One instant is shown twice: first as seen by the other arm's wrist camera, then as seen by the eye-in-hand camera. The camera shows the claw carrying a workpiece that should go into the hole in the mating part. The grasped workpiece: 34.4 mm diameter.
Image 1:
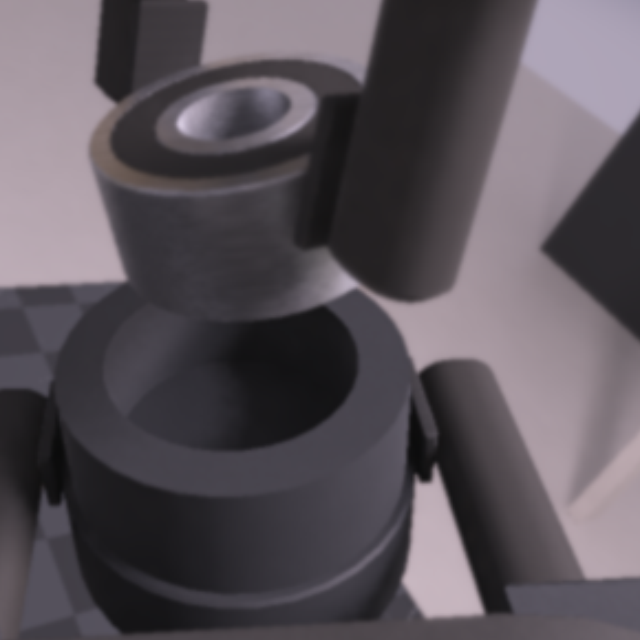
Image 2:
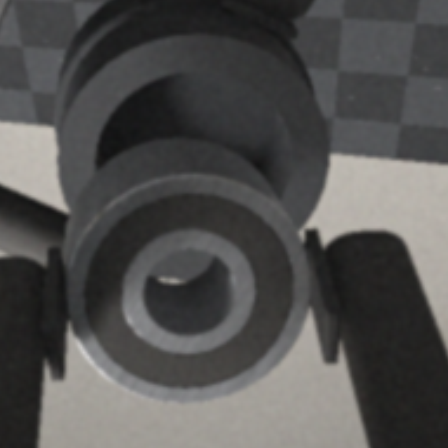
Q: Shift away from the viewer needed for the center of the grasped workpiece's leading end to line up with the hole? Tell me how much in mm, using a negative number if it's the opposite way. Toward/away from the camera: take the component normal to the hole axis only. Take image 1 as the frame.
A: 2.9
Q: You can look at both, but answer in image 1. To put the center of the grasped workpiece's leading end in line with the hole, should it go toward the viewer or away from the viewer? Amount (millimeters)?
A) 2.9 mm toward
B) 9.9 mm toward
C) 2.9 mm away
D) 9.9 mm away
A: C
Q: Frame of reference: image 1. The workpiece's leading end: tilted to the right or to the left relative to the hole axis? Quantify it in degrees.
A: right, 8 degrees
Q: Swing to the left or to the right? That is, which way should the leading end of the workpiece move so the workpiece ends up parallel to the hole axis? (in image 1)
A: left
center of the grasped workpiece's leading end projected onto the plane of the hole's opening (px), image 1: [264, 367]
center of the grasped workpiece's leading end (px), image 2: [175, 243]
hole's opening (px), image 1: [229, 354]
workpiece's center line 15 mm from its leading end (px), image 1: [236, 121]
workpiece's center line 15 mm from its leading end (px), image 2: [188, 289]
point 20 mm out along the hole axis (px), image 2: [205, 221]
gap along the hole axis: 22.0 mm
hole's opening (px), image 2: [193, 163]
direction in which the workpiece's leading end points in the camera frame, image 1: [0.21, 0.85, 0.47]
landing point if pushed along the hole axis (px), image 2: [166, 177]
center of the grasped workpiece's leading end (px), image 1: [258, 229]
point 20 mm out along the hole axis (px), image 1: [221, 232]
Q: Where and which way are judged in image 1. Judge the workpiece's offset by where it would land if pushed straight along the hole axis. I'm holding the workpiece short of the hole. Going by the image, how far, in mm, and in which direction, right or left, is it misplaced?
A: 4.6 mm, right
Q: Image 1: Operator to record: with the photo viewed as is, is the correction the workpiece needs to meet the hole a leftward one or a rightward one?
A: Leftward
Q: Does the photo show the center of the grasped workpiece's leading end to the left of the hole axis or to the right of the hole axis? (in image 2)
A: left
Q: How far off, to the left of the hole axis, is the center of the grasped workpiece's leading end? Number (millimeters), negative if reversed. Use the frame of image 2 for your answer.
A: 5.1
